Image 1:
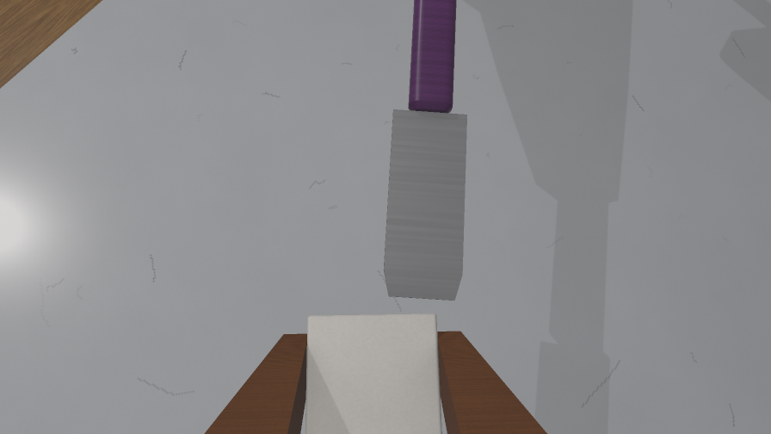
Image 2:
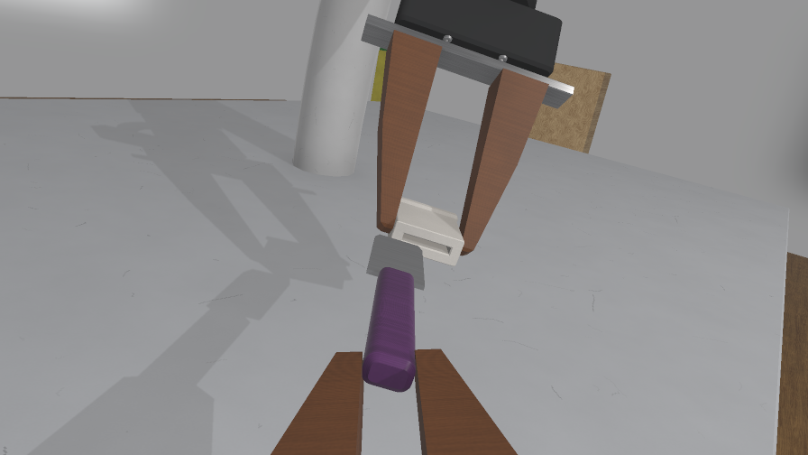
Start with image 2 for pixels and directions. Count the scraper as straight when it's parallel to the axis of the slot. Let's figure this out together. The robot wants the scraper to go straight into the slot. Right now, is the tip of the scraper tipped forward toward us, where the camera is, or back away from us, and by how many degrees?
Back away from us, 6 degrees.
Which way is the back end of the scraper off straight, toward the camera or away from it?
Toward the camera, by 6°.
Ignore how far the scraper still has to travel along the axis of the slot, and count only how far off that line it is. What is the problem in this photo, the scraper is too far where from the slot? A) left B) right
A
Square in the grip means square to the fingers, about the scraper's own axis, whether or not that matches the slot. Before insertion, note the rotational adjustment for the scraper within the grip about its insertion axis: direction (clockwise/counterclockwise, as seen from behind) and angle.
Counterclockwise, 18°
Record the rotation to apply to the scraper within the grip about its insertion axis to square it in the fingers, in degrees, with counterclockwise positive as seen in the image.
+18°
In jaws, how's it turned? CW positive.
+18°
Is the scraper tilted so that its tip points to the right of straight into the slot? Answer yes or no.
yes
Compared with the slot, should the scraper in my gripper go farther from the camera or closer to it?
It should go farther from the camera.
